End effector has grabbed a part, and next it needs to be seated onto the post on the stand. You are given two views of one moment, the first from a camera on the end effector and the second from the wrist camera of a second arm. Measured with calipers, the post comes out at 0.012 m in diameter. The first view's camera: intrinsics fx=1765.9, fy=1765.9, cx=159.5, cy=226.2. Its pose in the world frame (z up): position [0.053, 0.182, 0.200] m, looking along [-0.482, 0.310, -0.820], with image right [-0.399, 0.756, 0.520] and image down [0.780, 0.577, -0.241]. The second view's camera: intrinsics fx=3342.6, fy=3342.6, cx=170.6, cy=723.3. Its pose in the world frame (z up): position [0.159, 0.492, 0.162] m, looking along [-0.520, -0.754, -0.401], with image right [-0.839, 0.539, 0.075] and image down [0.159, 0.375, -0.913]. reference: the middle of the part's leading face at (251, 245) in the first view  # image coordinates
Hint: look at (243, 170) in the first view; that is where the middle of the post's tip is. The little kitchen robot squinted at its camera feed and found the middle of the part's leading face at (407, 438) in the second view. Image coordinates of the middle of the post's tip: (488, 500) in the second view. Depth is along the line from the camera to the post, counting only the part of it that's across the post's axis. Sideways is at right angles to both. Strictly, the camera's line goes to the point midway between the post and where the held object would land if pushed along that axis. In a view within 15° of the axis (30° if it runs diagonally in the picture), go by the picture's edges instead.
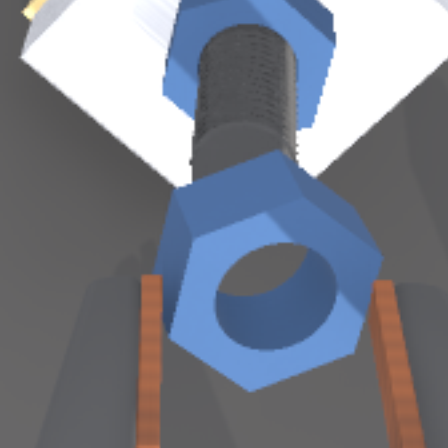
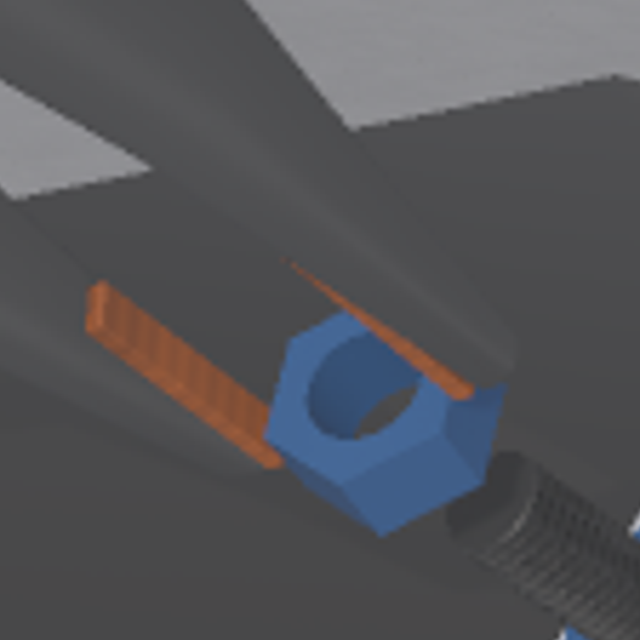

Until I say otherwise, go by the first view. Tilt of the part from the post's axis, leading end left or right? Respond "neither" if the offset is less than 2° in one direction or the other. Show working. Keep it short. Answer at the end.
Leading end at (251, 245)
10 mm back along its center line: (275, 296)
If it were straight, that would be at (249, 296)
The difference has a component of 25.8 px right
At about 10.37 px/mm, that's 25.8 / 10.37 = 2.5 mm
Its rear end leans asin(2.5 / 10) = 14° that way, so its leading end points left
=> Left
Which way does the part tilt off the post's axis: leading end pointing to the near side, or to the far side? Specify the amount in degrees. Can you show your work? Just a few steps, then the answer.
Leading end at (251, 245)
10 mm back along its center line: (275, 296)
If it were straight, that would be at (249, 296)
The difference has a component of 0.5 px to the far side
At about 8.82 px/mm, that's 0.5 / 8.82 = 0.1 mm
Its rear end leans asin(0.1 / 10) = 1° that way, so its leading end points to the near side
=> 1° to the near side
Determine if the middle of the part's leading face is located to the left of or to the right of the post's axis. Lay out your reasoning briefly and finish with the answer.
Leading end at (251, 245), post at (243, 170)
Gap along the axis ≈ 14.6 mm
Pushed straight on, it lands at (253, 177)
Its miss has a component of 10.2 px right
Scale that way ≈ 9.22 px/mm
Offset = 10.2 / 9.22 = 1.1 mm
=> Right
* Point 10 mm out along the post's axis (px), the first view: (241, 215)
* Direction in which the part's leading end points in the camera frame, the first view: [-0.19, -0.49, 0.85]
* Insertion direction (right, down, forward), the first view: [0.06, -0.49, 0.87]
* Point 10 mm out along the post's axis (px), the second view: (427, 456)
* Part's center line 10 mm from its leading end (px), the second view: (364, 385)
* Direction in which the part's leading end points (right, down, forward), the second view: [0.46, 0.44, 0.77]
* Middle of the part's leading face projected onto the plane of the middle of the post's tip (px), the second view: (497, 503)
